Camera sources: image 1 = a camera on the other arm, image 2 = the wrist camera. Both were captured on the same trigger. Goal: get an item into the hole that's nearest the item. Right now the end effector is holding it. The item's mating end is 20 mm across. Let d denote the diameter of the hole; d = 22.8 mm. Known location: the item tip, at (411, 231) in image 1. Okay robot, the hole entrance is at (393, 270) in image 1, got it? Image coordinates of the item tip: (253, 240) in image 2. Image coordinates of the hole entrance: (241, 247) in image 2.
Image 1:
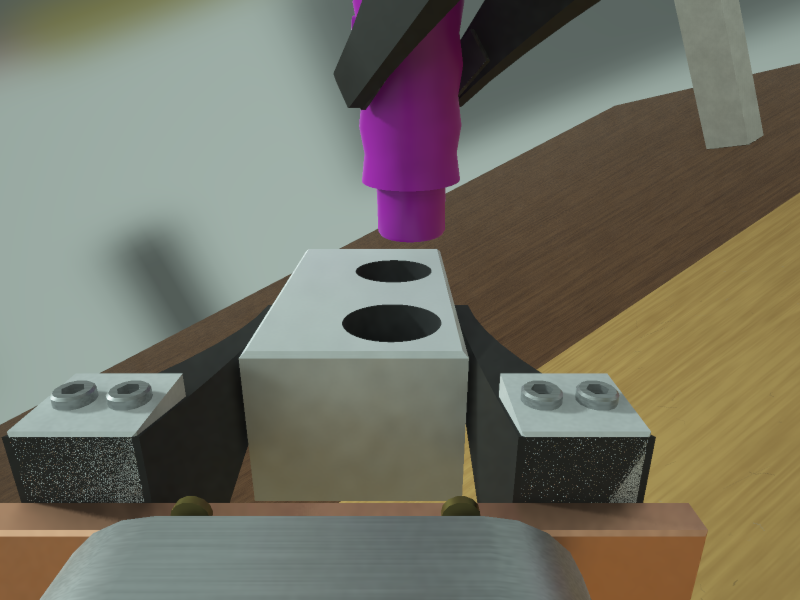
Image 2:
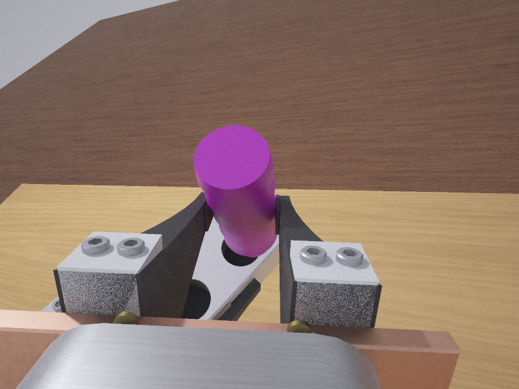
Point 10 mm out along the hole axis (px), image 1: (393, 237)
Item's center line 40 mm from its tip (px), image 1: (409, 89)
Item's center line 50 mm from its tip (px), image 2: (242, 199)
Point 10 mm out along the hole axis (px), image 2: (240, 240)
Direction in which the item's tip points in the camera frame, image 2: [0.07, 0.46, 0.88]
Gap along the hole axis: 11 mm
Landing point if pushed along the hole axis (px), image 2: (253, 247)
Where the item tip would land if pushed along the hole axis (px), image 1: (411, 266)

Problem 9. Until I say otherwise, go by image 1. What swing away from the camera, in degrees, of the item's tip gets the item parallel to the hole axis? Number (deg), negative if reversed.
-5

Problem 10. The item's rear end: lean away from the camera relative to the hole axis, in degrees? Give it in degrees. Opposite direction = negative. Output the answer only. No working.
-5

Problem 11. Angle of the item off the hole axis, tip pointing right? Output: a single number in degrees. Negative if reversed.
+1

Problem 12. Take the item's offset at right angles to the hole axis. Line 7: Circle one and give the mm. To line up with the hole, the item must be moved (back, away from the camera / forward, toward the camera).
Forward, toward the camera, 5 mm

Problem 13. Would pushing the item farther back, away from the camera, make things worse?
Yes

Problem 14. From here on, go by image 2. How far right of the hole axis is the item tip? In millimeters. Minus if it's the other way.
+7
